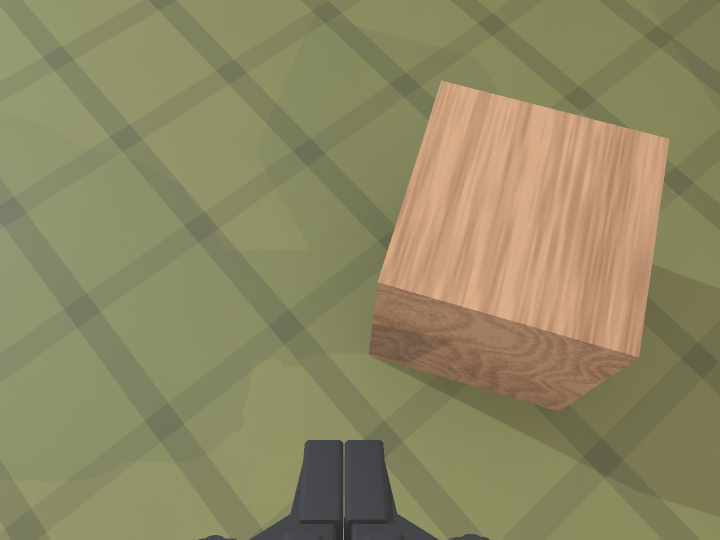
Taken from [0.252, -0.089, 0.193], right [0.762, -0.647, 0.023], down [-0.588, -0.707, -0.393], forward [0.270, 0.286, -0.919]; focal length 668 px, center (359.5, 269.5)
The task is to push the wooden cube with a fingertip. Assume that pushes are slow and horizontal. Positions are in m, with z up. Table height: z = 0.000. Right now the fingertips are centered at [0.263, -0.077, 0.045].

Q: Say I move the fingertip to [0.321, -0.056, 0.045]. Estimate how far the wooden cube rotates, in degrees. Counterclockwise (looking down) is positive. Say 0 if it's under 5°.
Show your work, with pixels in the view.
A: The push goes from [343, 472] to [471, 245].
In the view, it goes mostly up.
The center of mass is at [504, 257]. Projected to the push's height, it's at [518, 231].
The push's line passes left of the center of mass.
Pushing up, left of the center of mass, turns it clockwise.
Answer: -9

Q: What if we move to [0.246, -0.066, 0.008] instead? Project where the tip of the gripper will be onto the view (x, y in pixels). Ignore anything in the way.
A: [265, 498]

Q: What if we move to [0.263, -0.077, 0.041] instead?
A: [343, 474]

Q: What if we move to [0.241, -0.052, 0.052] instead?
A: [184, 445]

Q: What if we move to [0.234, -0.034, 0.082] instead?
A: [50, 357]

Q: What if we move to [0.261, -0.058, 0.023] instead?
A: [288, 428]

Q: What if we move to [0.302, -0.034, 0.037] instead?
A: [353, 241]

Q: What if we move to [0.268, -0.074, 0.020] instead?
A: [350, 460]
